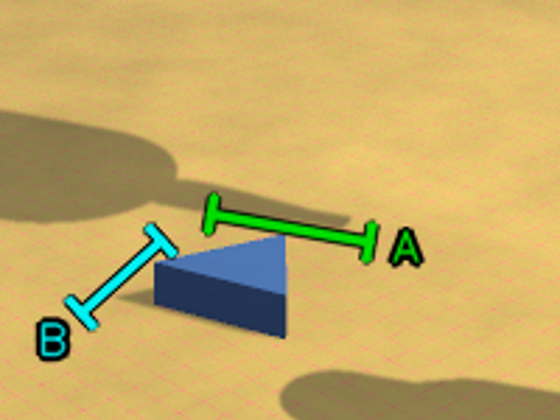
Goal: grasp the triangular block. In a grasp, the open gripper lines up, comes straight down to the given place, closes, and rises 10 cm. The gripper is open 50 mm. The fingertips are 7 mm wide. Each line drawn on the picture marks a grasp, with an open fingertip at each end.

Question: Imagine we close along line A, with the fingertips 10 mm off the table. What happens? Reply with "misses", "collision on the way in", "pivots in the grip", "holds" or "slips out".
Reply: misses
